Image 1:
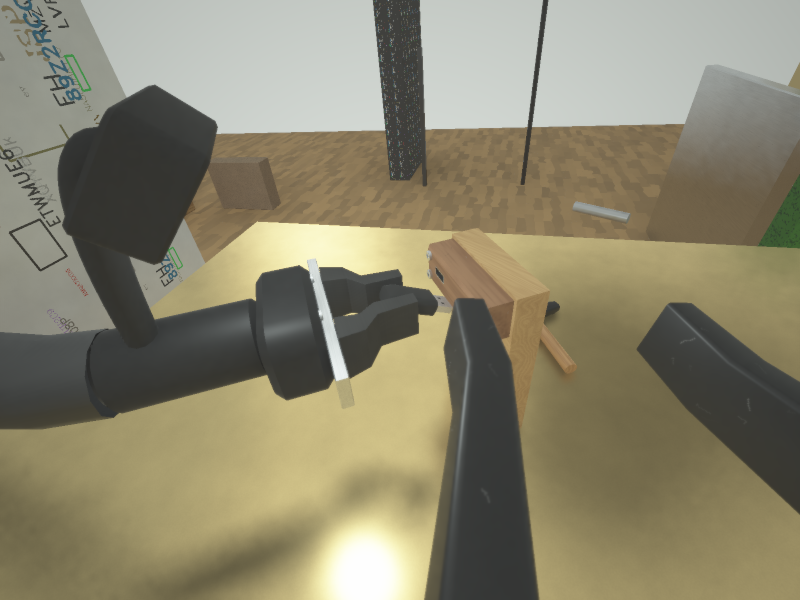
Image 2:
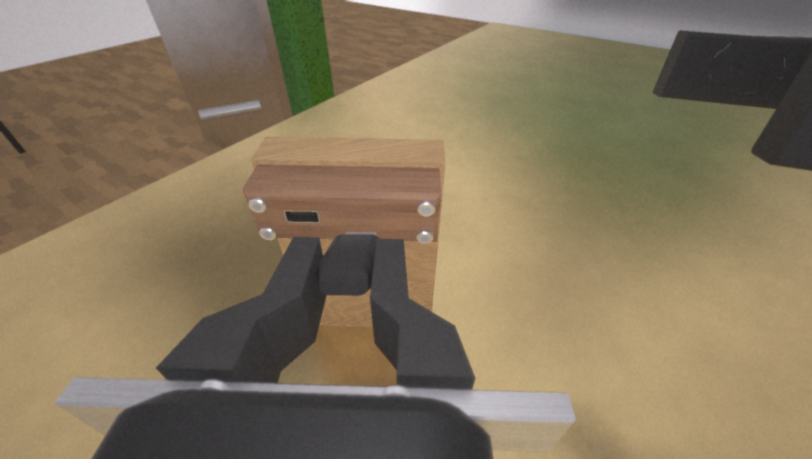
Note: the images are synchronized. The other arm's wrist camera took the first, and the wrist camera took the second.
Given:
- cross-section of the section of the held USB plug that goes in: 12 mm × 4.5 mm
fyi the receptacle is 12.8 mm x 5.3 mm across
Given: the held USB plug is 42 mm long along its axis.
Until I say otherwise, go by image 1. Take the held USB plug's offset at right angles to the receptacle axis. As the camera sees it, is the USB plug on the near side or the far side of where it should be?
the near side

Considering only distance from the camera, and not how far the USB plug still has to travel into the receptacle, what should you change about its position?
Move it farther from the camera

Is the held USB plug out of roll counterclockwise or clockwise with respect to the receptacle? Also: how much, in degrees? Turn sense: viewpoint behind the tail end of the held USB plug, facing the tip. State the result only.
0°

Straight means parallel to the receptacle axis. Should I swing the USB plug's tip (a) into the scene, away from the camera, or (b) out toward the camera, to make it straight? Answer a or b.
b

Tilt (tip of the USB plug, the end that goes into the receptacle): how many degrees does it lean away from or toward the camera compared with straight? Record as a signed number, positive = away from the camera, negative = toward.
18°

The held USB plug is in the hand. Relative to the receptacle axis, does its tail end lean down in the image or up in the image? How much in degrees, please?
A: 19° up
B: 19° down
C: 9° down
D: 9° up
A
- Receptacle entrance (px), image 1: [439, 275]
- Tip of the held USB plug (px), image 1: [447, 304]
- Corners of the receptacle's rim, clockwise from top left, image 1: [435, 266], [443, 276], [443, 283], [435, 273]
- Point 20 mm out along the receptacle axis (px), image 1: [410, 282]
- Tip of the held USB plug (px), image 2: [361, 237]
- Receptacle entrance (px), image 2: [302, 216]
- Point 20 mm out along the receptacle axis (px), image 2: [288, 253]
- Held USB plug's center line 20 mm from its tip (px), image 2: [354, 254]
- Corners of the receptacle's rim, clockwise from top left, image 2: [284, 211], [317, 212], [319, 222], [287, 221]
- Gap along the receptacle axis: 5.2 mm
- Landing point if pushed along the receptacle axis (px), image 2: [363, 228]
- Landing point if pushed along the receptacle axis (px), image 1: [455, 302]

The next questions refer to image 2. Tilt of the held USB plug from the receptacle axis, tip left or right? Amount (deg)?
7° right

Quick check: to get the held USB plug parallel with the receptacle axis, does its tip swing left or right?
Left

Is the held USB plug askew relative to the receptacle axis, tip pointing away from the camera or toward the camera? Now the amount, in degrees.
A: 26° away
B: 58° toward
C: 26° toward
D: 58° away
A

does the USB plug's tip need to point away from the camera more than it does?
no
